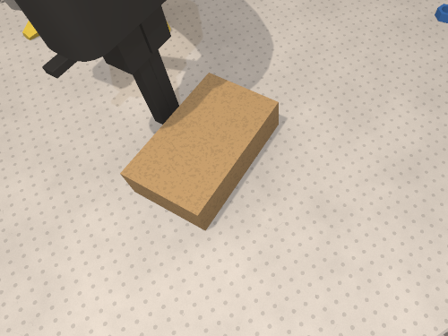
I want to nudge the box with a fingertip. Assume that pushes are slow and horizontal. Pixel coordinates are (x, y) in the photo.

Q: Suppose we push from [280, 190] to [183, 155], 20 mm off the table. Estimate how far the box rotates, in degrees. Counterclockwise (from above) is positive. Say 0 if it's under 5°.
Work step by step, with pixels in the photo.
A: In the photo, it goes mostly left.
The center of mass is at [207, 146].
The push's line passes below the center of mass.
Pushing left, below the center of mass, turns it clockwise.
Answer: -19
